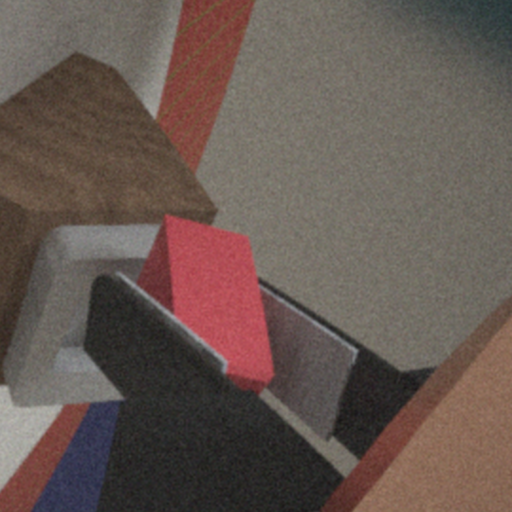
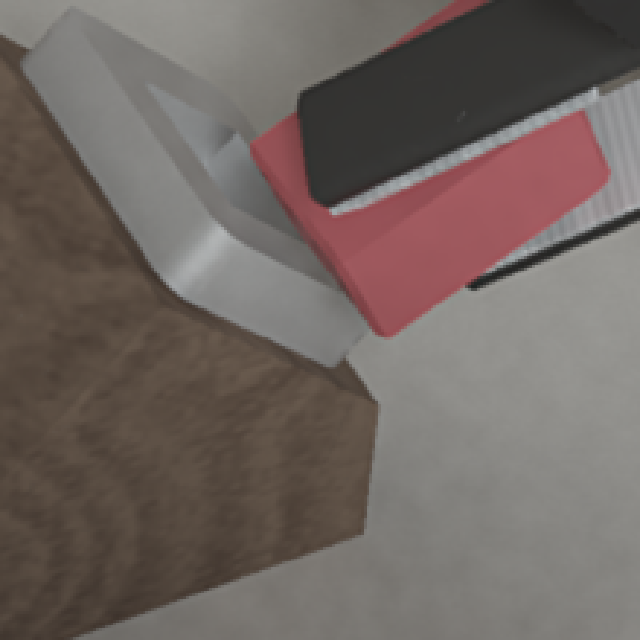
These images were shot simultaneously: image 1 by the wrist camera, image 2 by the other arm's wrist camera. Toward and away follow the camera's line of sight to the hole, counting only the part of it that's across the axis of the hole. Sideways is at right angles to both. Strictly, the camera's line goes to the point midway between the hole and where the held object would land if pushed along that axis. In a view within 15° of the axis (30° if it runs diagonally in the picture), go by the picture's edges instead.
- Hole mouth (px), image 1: [106, 333]
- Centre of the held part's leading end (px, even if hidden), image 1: [186, 266]
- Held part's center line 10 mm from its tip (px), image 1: [191, 320]
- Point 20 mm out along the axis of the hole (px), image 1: [148, 444]
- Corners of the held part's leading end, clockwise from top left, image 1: [167, 216], [241, 235], [201, 311], [133, 295]
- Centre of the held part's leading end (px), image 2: [312, 244]
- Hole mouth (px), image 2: [234, 167]
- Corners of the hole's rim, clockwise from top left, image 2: [142, 79], [237, 131], [328, 255], [232, 206]
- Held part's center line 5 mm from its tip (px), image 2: [361, 211]
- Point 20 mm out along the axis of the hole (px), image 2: [381, 6]
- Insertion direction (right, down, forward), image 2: [-0.65, 0.73, 0.19]
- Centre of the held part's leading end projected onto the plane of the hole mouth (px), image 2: [286, 273]
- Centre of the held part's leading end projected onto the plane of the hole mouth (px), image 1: [176, 249]

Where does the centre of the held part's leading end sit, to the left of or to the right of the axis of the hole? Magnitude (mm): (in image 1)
15.0 mm right

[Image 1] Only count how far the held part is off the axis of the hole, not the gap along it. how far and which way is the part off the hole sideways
15.0 mm right

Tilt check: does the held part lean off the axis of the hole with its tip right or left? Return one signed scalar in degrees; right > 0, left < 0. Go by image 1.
17

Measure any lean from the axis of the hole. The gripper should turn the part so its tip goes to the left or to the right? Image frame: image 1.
So the tip goes to the left.

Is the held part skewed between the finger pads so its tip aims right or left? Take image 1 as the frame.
Right

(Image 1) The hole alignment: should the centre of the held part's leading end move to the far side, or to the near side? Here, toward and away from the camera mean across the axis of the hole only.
Far side

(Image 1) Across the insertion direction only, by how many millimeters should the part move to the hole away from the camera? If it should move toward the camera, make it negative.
+10.5 mm

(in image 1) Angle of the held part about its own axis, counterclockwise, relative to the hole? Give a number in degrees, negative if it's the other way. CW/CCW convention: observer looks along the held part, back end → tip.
0

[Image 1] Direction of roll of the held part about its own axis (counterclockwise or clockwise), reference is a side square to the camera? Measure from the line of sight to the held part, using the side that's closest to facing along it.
Clockwise
